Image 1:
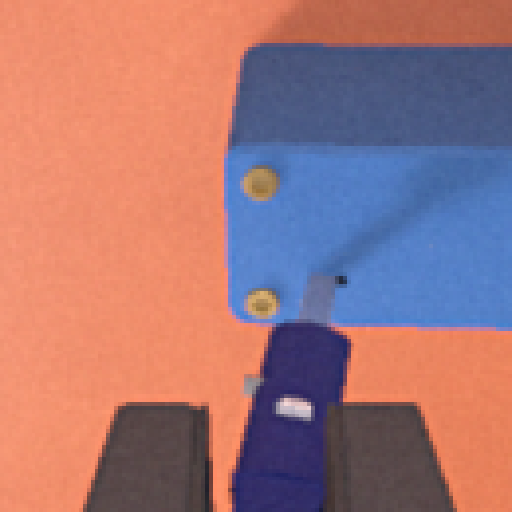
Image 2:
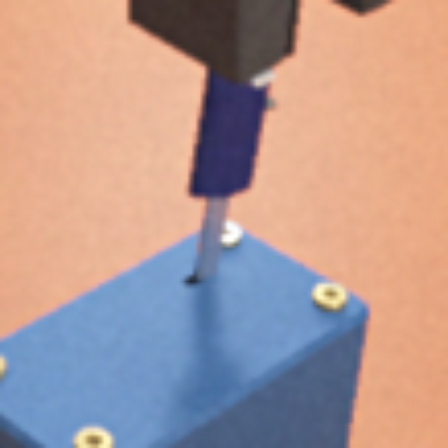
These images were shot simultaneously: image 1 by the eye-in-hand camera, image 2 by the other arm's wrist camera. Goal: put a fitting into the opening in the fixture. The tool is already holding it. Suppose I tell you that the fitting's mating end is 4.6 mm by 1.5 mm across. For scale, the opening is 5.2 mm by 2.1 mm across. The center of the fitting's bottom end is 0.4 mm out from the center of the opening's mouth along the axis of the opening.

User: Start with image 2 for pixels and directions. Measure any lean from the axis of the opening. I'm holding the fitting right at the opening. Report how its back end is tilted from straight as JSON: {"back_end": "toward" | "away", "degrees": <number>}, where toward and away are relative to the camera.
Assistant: {"back_end": "away", "degrees": 4}

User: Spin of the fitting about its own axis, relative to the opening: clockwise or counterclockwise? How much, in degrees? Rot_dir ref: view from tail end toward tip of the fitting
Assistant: Can't tell exactly from this view: somewhere between 13° clockwise and 20° counterclockwise. I'd look again from closer, or from another side.
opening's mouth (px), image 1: [330, 280]
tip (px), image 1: [322, 278]
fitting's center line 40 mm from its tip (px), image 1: [286, 456]
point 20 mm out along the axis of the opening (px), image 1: [329, 361]
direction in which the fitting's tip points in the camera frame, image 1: [0.17, -0.61, 0.77]
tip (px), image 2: [205, 274]
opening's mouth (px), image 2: [196, 278]
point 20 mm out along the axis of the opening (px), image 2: [205, 167]
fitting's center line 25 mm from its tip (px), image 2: [229, 129]
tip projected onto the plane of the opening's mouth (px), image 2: [205, 276]
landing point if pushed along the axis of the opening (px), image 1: [322, 277]
